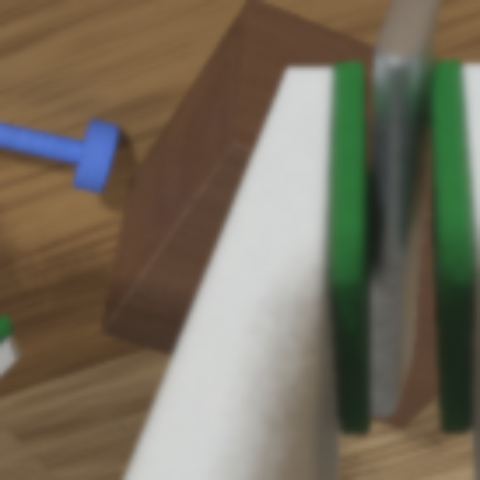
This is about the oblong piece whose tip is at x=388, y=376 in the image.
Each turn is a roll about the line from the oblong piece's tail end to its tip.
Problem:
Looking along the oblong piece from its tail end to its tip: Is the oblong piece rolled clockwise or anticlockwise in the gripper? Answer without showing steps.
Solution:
clockwise
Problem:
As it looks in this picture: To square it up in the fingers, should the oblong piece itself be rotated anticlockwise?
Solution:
yes
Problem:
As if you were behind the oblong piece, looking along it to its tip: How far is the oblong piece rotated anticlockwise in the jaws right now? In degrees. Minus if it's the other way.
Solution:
-15
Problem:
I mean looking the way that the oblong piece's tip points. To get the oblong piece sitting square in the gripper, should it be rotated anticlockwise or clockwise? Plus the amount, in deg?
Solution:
15 degrees anticlockwise
